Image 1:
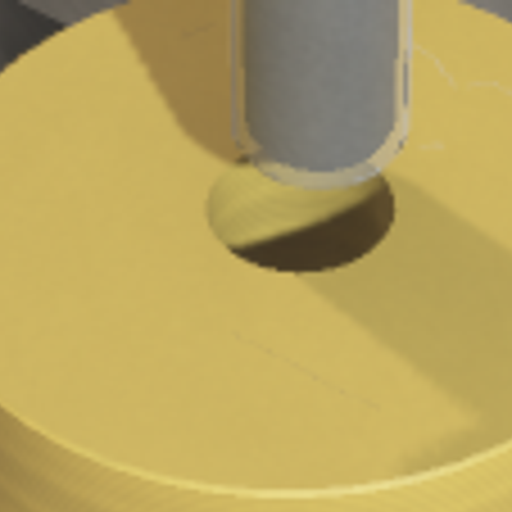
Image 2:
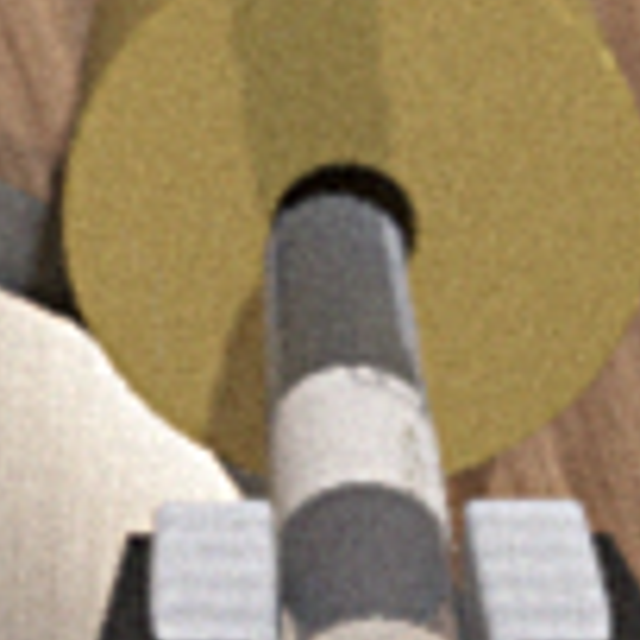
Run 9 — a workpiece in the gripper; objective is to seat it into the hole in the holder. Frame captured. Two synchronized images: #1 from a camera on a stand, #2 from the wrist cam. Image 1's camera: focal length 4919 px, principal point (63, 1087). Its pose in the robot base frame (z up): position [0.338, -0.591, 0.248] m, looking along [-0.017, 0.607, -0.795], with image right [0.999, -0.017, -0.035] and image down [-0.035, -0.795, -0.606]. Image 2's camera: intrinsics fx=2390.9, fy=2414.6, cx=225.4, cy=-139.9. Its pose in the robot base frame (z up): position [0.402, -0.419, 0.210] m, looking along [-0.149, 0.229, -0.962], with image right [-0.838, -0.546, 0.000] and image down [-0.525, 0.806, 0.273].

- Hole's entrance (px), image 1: (300, 207)
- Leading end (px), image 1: (319, 135)
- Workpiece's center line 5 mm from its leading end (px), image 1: (320, 74)
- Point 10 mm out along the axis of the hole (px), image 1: (301, 87)
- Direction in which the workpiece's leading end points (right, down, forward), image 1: [0.03, 0.61, 0.79]
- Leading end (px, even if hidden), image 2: (332, 257)
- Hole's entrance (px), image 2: (344, 231)
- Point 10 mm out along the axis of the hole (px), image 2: (350, 286)
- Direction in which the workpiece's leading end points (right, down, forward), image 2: [0.00, -0.27, 0.96]
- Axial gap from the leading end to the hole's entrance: 6 mm
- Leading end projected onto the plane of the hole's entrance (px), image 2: (329, 227)
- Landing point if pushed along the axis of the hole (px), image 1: (319, 202)

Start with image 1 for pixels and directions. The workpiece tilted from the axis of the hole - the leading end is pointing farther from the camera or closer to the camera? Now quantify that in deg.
0 deg

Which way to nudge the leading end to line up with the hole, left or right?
Left

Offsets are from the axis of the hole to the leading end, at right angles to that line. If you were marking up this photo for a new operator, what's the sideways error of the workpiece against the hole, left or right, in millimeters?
Right, 1 mm
